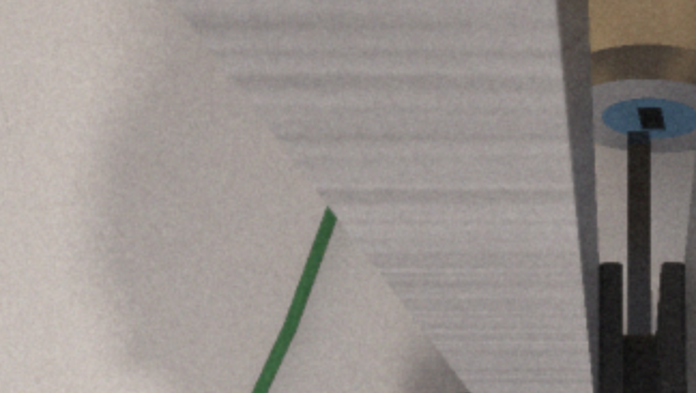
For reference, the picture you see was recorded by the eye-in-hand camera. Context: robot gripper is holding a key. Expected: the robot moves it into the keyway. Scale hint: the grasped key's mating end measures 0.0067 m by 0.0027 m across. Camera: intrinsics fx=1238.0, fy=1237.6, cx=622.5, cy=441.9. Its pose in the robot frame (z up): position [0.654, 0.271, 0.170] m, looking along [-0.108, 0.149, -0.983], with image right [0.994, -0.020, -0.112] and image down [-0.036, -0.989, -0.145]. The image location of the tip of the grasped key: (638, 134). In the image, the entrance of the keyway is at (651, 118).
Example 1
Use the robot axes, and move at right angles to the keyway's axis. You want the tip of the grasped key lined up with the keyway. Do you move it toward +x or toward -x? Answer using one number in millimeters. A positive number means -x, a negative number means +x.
-1.0
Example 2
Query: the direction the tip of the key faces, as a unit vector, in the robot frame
[0.01, 0.99, -0.11]
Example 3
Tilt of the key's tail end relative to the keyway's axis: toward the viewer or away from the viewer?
Toward
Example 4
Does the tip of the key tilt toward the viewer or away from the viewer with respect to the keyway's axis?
Away
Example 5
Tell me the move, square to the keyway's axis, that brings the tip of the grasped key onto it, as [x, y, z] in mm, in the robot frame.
[1.0, -0.1, -4.9]
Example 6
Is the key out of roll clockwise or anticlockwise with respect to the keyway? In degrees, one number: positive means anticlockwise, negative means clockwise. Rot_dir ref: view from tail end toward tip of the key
-6
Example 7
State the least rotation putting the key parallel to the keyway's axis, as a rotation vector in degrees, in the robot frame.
[6, 0, -3]
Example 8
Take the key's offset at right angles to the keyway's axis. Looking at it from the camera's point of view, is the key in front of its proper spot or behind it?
front
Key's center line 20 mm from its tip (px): (639, 286)
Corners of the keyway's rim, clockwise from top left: (636, 107), (661, 107), (665, 129), (641, 129)
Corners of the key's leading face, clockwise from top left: (627, 130), (649, 130), (649, 138), (627, 138)
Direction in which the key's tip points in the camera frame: [0.00, -0.97, 0.26]
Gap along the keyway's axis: 4.1 mm
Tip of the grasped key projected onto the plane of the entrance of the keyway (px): (639, 102)
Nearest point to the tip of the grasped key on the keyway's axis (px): (650, 149)
